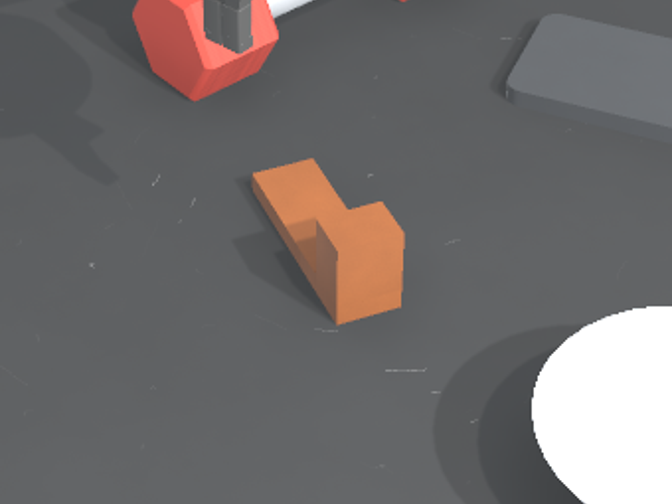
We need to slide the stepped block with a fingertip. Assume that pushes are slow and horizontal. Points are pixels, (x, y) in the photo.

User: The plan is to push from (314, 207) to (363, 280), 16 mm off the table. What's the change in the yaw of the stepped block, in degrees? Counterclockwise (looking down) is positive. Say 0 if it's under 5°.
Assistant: 0
